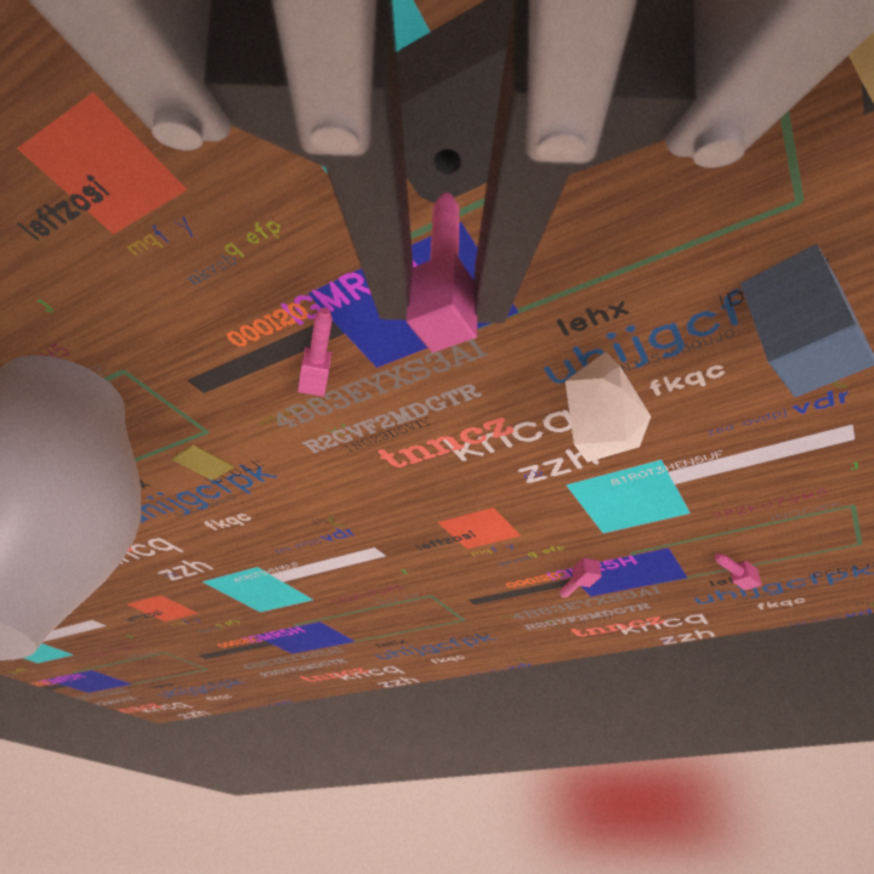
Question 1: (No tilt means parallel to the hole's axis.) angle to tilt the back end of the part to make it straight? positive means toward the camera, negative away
+2°
